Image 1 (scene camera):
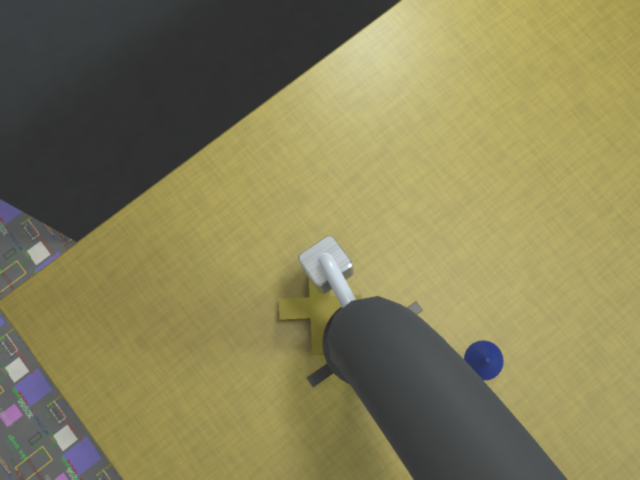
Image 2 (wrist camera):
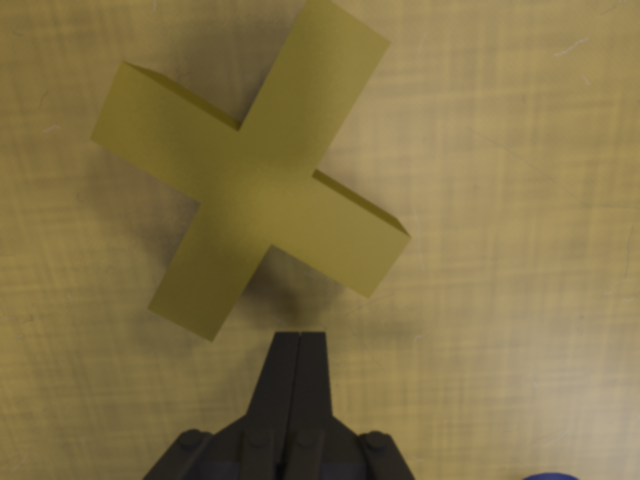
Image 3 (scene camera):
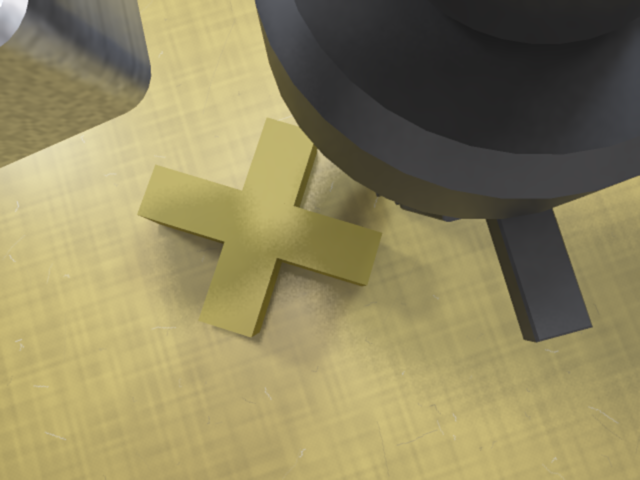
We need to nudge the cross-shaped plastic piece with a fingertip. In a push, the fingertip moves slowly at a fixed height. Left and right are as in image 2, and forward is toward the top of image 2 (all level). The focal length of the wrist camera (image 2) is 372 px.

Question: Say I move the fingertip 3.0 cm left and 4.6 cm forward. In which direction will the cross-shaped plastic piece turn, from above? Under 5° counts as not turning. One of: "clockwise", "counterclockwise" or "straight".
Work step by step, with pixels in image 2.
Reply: The push goes from [300, 349] to [202, 222].
In image 2, it goes mostly up.
The center of mass is at [262, 183].
The push's line passes left of the center of mass.
Pushing up, left of the center of mass, turns it clockwise.
Answer: clockwise
